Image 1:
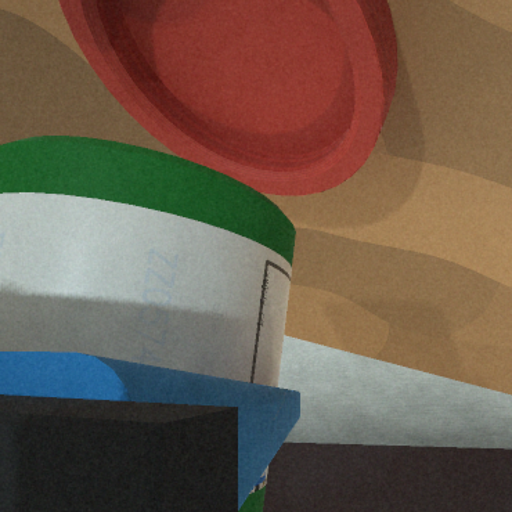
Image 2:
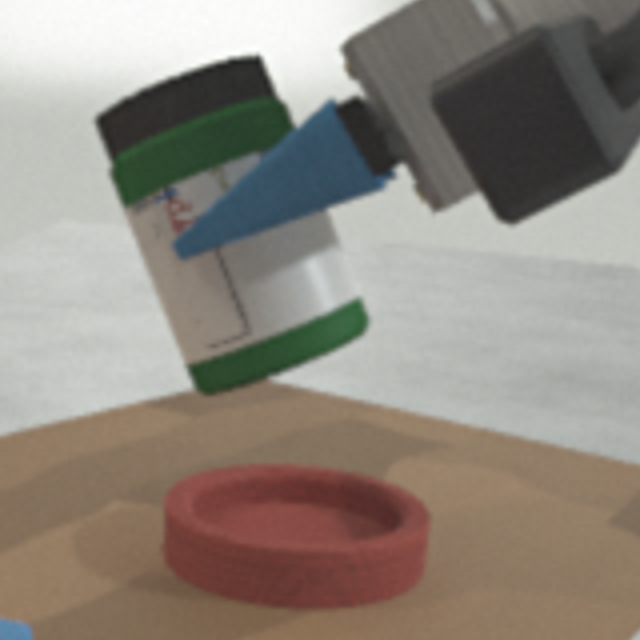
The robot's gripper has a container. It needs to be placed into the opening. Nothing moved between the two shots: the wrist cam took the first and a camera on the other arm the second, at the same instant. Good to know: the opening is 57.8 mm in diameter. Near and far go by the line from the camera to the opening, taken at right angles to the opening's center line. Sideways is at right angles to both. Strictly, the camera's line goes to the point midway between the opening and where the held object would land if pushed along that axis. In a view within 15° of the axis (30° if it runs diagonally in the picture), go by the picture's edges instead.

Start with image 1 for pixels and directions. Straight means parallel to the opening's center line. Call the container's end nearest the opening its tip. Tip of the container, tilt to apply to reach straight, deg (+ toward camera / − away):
-14°
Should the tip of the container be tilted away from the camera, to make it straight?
Yes
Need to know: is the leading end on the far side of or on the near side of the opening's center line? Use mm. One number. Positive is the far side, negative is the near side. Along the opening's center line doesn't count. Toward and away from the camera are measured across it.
3.1
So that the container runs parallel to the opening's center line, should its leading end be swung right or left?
right
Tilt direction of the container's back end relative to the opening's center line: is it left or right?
right
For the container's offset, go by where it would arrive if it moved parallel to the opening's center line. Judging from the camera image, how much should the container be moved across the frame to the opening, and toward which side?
5.1 mm toward the left
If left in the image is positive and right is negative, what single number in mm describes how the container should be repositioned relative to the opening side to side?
+5.1 mm
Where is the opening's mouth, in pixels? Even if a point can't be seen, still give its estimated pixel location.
x=228, y=69
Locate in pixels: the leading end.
x=164, y=201
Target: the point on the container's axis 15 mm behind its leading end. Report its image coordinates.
x=152, y=277
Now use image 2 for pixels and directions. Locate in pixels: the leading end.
x=285, y=362
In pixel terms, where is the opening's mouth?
x=297, y=502
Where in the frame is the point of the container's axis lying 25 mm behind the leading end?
x=250, y=273
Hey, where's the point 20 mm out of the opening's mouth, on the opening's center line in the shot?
x=302, y=431
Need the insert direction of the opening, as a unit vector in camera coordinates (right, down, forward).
[-0.08, 0.95, 0.29]
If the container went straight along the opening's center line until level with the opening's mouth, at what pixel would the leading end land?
x=276, y=500
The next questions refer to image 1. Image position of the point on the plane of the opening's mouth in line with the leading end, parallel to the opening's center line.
x=242, y=95
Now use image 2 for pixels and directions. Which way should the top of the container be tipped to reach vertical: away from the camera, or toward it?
toward
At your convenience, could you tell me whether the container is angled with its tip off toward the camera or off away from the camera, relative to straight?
Toward
